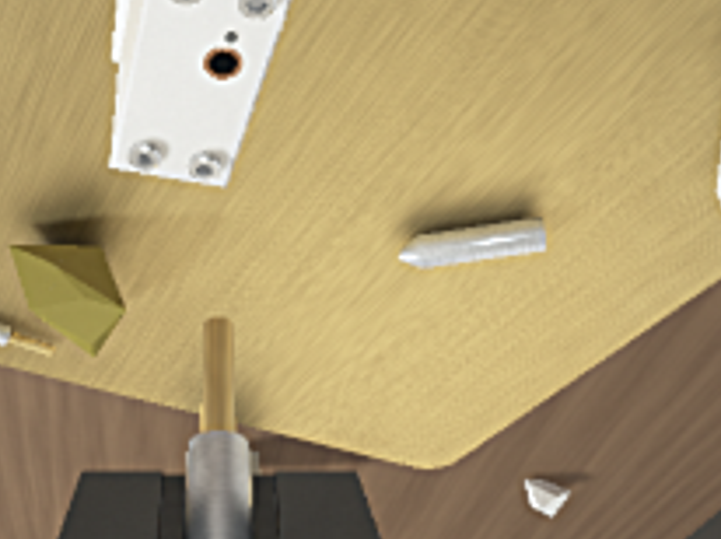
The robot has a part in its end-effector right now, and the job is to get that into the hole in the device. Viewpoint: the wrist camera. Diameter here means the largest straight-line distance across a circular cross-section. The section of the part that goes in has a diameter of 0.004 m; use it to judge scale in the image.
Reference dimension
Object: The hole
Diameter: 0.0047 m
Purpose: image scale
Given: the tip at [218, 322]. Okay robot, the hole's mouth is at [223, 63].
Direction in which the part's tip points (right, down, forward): [0.00, -0.82, 0.57]
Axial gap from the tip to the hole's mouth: 51.3 mm
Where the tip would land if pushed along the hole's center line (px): [217, 61]
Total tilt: 0°
